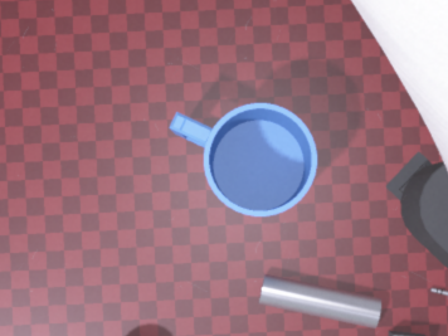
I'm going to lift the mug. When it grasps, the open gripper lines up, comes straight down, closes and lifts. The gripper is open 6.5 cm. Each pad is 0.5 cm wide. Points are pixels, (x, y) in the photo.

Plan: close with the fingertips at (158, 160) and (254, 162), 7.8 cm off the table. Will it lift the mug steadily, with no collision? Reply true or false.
true
